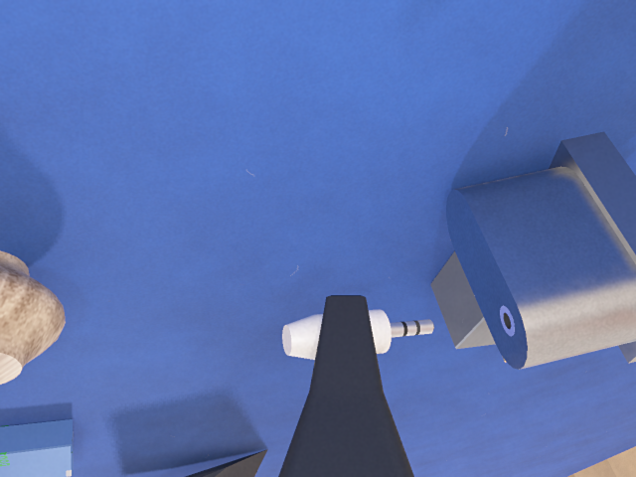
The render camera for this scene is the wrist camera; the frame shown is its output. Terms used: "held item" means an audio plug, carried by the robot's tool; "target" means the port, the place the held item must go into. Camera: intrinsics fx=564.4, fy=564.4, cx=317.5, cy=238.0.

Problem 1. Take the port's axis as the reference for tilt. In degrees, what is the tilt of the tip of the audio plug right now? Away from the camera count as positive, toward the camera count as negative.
+18°
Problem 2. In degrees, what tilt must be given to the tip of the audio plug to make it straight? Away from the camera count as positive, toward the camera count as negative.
-18°
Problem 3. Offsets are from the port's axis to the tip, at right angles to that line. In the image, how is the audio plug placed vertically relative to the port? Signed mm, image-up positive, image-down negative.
+3.0 mm
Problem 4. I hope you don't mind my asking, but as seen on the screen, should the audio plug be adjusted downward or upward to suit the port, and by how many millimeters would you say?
Downward, 3.0 mm
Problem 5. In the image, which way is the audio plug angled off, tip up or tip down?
Tip down
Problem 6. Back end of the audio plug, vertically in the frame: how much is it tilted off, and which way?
6°, up
